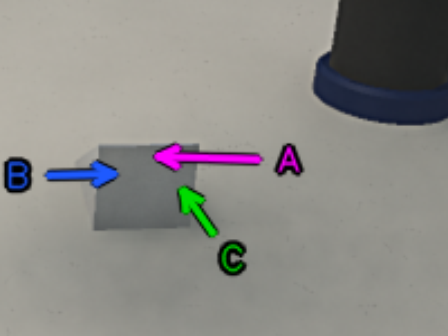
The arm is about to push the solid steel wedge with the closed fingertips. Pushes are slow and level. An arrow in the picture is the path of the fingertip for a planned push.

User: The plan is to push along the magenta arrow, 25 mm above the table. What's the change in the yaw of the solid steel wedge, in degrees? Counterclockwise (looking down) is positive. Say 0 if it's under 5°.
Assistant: 6
